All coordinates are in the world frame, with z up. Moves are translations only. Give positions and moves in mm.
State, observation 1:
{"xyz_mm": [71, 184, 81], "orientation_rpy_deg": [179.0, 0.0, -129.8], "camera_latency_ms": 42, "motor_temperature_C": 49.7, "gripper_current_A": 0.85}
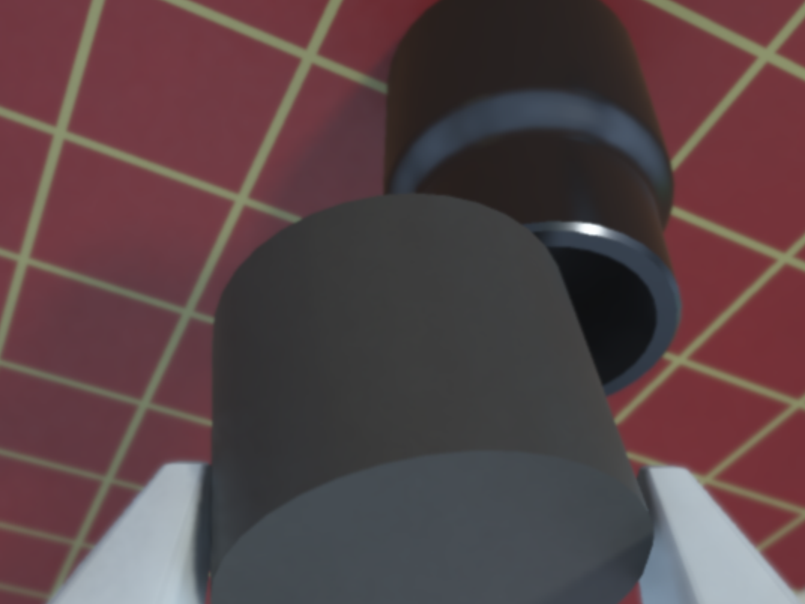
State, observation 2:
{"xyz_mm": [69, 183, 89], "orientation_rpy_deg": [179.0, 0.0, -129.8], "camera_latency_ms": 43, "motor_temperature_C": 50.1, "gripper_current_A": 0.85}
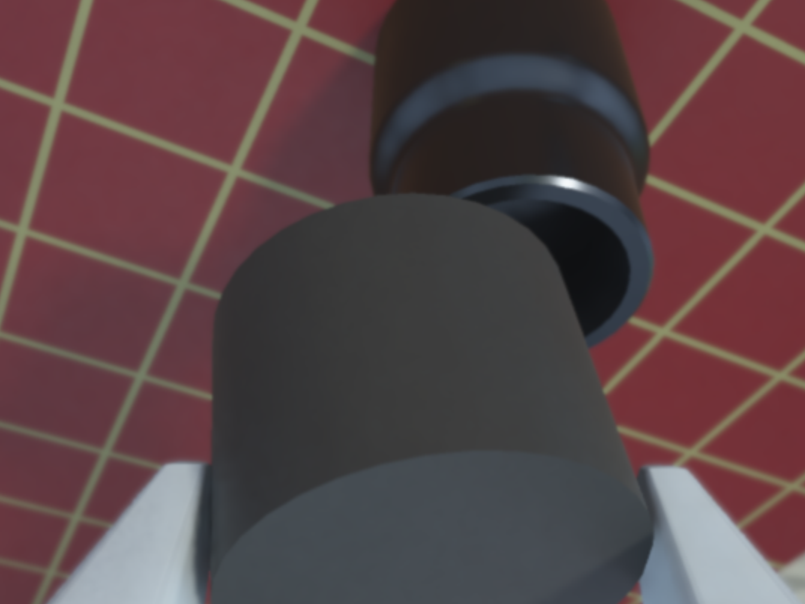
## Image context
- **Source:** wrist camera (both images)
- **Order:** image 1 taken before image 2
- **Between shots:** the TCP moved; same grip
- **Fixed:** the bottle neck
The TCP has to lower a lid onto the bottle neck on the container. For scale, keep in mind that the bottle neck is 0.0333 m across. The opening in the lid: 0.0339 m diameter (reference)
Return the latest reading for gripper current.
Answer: 0.85 A
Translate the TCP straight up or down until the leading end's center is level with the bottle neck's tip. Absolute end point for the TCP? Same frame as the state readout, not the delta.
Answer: [69, 183, 72]
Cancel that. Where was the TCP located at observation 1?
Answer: [71, 184, 81]
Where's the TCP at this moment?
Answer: [69, 183, 89]
